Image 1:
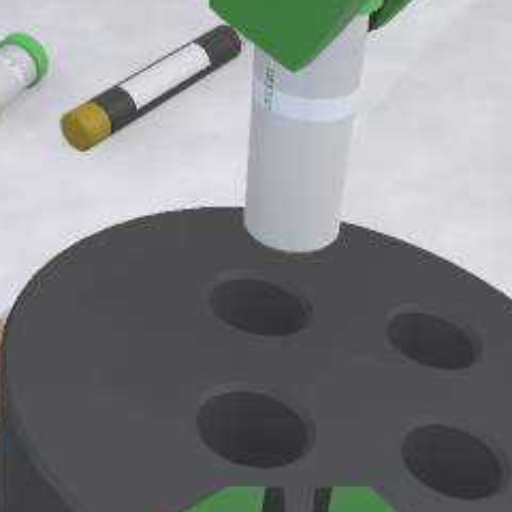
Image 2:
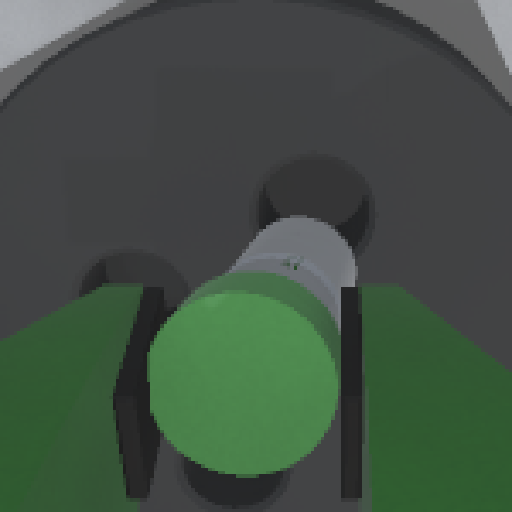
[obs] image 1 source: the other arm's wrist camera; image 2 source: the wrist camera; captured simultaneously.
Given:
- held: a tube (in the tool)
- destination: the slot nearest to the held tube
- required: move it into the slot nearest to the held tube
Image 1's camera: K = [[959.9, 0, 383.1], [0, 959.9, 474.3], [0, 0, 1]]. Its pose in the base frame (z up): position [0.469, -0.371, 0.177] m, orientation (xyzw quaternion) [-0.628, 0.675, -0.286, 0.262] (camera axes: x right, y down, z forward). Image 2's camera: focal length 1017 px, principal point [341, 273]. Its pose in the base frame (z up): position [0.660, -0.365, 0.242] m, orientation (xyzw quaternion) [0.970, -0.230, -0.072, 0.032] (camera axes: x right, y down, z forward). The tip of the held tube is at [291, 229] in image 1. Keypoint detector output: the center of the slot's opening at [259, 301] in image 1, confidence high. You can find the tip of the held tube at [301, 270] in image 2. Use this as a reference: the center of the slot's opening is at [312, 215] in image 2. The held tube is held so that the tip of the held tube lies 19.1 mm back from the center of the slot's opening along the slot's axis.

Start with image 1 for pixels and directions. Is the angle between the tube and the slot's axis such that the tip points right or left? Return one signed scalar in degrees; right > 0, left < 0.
7

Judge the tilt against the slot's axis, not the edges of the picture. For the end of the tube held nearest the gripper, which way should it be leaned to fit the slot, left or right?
right

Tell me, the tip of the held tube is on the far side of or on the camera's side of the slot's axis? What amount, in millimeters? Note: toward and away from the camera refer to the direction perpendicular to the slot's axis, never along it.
2.6 mm to the camera's side

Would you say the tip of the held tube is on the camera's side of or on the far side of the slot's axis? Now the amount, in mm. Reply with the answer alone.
2.6 mm to the camera's side

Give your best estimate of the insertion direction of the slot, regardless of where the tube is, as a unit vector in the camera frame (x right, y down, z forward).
[-0.28, 0.70, 0.66]

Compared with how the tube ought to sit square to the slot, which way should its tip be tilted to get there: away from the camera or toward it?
Toward it

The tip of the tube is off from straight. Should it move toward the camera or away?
toward

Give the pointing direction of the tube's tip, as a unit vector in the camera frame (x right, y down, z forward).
[-0.16, 0.69, 0.71]

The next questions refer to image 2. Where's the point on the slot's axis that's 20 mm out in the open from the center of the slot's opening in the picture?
[309, 251]

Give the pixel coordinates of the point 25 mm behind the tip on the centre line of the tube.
[277, 315]

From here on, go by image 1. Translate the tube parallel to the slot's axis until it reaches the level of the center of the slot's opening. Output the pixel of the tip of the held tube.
[271, 312]

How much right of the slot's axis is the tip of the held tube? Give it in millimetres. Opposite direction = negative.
2.8

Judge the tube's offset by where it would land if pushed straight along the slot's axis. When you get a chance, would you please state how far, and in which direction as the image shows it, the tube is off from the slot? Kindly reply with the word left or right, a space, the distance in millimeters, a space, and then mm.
right 2.8 mm

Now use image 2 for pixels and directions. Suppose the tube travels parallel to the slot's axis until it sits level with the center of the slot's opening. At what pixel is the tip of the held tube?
[305, 234]

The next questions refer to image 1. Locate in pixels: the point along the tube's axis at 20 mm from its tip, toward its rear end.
[301, 127]

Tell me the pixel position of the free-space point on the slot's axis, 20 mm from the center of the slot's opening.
[279, 214]

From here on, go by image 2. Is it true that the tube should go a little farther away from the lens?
No

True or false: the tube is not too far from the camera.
False
